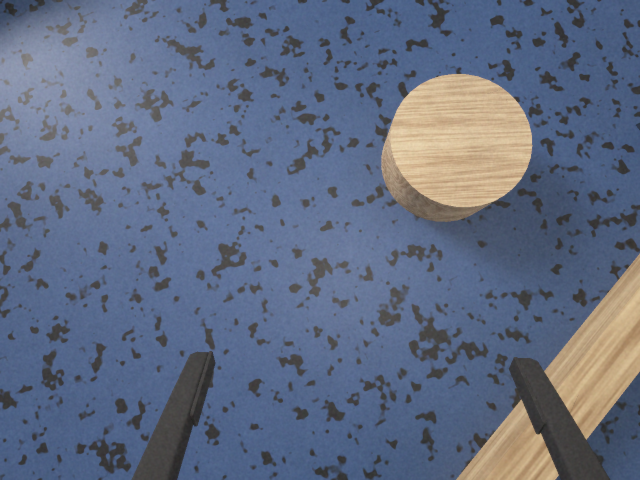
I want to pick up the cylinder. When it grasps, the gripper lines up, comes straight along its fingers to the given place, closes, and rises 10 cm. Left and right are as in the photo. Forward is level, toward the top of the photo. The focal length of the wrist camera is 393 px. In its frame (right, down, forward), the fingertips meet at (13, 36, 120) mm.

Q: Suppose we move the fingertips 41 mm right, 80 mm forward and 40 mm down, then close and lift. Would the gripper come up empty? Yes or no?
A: No
